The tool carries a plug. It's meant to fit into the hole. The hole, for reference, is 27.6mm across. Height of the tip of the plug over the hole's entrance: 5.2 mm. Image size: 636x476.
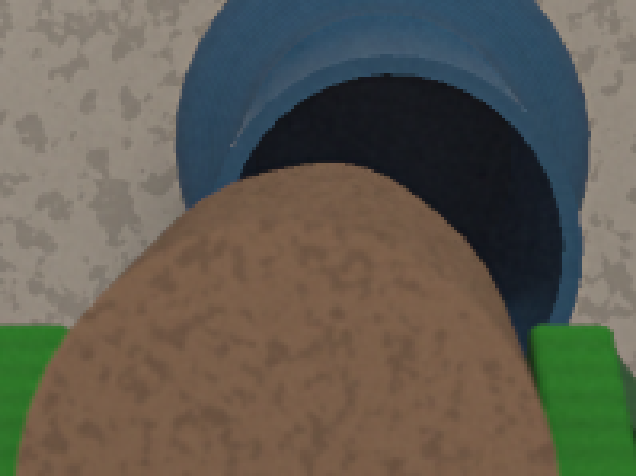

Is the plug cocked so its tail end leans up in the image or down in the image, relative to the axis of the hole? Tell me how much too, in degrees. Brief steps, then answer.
Leading end at [329, 297]
30 mm back along its center line: [303, 417]
If it were straight, that would be at [322, 418]
The difference has a component of 1.1 px up in the image
At about 17.22 px/mm, that's 1.1 / 17.22 = 0.1 mm
Its tail end leans asin(0.1 / 30) = 0° that way
Answer: 0°
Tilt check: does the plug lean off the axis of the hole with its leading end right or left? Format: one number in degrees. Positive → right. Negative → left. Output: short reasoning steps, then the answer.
Leading end at [329, 297]
30 mm back along its center line: [303, 417]
If it were straight, that would be at [322, 418]
The difference has a component of 18.7 px left
At about 16.57 px/mm, that's 18.7 / 16.57 = 1.1 mm
Its tail end leans asin(1.1 / 30) = 2° that way, so its leading end points right
Answer: 2
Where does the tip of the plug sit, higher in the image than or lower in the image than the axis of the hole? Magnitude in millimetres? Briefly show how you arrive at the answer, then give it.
Leading end at [329, 297], hole at [393, 246]
Gap along the axis ≈ 5.2 mm
Pushed straight in, it lands at [330, 281]
Its miss has a component of 35.6 px down in the image
Scale that way ≈ 12.65 px/mm
Offset = 35.6 / 12.65 = 2.8 mm
Answer: lower, 2.8 mm
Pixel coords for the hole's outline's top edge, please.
[392, 74]
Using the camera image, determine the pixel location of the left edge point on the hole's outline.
[224, 245]
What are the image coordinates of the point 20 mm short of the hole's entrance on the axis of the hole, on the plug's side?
[400, 308]
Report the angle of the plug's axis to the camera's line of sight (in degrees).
14°
